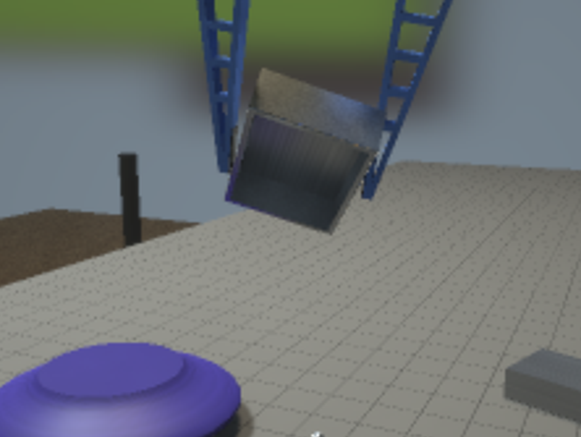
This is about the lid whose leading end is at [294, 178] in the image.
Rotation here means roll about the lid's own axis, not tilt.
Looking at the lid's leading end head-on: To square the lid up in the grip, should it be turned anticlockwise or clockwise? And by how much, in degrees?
anticlockwise, 14 degrees
